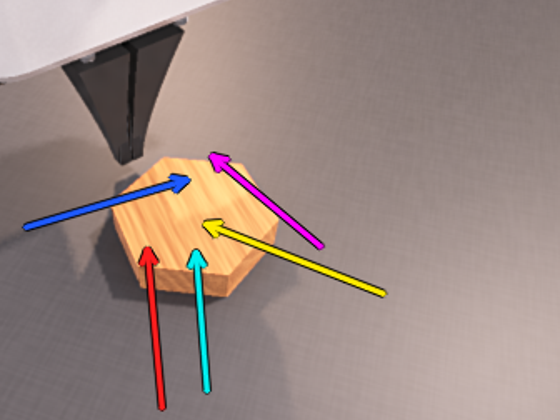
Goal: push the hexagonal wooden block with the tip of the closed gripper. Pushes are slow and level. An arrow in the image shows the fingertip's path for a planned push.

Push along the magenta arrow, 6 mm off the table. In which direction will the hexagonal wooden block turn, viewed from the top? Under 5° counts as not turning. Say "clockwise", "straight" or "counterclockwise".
counterclockwise
